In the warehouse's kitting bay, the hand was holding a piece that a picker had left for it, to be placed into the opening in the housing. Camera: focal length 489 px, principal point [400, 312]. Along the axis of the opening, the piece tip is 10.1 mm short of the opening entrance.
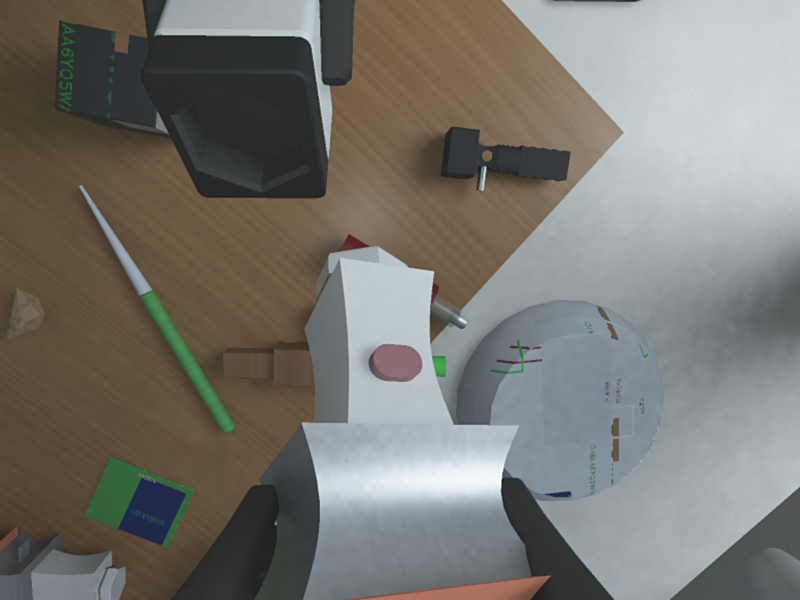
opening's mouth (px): [245, 144]
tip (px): [361, 271]
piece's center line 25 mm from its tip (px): [370, 394]
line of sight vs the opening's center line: 45°
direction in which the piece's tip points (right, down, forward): [-0.09, -0.88, 0.46]
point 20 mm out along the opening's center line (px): [226, 245]
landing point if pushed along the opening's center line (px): [363, 229]
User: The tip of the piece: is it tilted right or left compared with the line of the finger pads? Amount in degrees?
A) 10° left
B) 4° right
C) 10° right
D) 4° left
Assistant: D
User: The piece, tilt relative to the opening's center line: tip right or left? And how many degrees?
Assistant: 4° left
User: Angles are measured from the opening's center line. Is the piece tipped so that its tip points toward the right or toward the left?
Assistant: Its tip points toward the left.
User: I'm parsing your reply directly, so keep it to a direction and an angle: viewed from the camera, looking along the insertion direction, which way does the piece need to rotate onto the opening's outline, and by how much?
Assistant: counterclockwise 21°
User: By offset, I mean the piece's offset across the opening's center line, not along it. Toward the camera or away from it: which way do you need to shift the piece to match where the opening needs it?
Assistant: Toward
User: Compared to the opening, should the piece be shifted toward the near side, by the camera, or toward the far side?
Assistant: Toward the near side, 18.2 mm.
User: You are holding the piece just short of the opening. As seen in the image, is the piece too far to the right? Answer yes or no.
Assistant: Yes
